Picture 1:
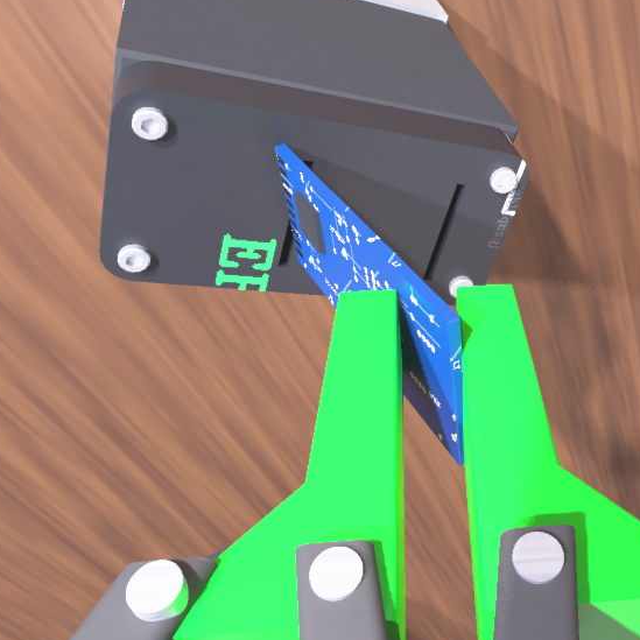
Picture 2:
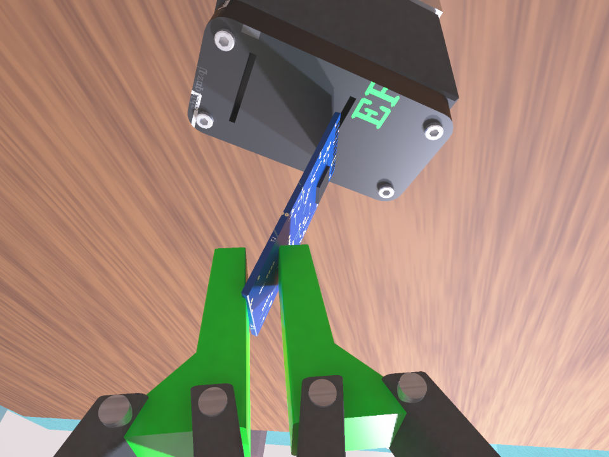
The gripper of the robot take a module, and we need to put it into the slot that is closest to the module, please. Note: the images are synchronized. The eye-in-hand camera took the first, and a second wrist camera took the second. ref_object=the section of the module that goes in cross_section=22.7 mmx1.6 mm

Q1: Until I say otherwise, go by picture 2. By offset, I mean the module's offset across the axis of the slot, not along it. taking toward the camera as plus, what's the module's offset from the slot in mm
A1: -4 mm

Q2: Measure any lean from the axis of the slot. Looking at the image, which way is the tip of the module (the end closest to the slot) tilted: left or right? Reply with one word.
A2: right

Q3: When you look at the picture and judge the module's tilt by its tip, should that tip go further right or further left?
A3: The tip should go further left.

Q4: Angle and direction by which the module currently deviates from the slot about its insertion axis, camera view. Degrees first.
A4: 20° counterclockwise

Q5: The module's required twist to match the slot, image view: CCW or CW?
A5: CW

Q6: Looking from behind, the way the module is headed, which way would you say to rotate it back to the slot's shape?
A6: Clockwise.

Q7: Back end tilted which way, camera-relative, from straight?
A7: Away from the camera.
